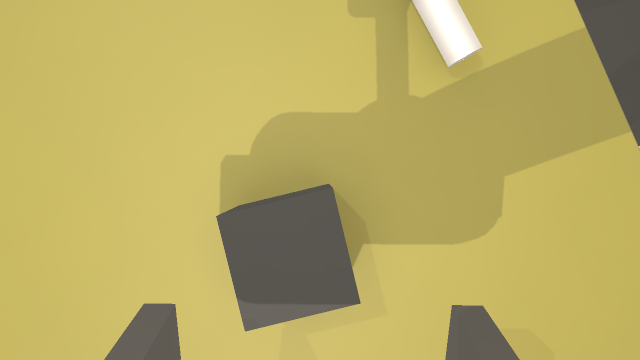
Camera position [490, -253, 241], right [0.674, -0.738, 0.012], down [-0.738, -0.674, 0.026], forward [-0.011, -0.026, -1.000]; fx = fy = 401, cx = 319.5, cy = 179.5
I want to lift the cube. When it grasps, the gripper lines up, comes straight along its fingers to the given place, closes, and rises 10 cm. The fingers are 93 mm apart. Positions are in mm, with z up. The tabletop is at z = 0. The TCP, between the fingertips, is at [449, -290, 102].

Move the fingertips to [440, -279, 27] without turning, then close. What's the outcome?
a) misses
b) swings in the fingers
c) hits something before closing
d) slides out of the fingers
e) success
e

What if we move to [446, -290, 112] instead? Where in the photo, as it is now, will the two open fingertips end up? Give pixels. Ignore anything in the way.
[164, 346] and [451, 347]

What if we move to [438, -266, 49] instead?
[166, 267] and [359, 268]

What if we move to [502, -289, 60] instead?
[288, 202] and [494, 203]

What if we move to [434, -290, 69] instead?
[183, 323] and [398, 324]

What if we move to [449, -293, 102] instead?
[187, 335] and [454, 336]

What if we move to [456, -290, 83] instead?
[208, 297] and [443, 298]

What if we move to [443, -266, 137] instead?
[53, 336] and [408, 337]

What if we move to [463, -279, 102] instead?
[183, 277] and [449, 278]
